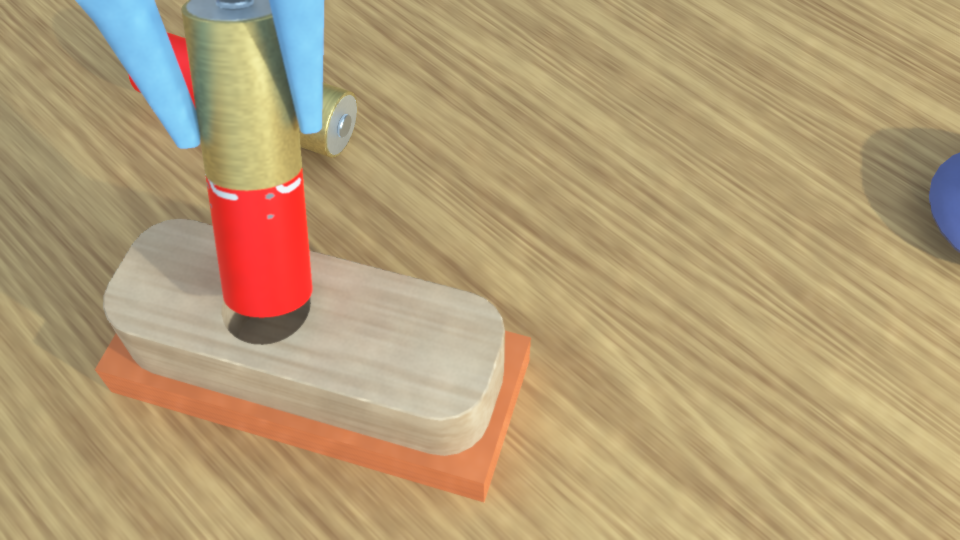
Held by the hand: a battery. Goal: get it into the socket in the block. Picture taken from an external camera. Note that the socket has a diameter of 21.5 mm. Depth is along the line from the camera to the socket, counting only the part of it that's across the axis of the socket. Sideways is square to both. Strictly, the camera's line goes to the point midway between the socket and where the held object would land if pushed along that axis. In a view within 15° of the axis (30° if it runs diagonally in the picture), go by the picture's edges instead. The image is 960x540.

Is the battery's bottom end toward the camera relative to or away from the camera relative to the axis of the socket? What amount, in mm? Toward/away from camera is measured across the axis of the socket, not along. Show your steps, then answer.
Bottom at (268, 292), socket at (266, 305)
Gap along the axis ≈ 4.2 mm
Pushed straight in, it lands at (271, 302)
Its miss has a component of 1.7 px away from the camera
Scale that way ≈ 3.46 px/mm
Offset = 1.7 / 3.46 = 0.5 mm
Final answer: away, 0.5 mm

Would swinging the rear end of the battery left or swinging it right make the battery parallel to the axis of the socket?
left

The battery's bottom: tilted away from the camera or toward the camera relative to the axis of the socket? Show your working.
If it were straight, the battery would be seen about 34° from end-on
It's seen about 56° from end-on
Its rear end leans 56 - 34 = 22° away from the camera, so its bottom points toward the camera
Final answer: toward
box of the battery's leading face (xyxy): [223, 269, 312, 318]
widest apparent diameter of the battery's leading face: 89 px
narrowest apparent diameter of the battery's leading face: 48 px
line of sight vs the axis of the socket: 33 degrees
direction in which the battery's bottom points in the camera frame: [-0.02, 0.84, 0.54]
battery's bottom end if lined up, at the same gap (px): (262, 296)
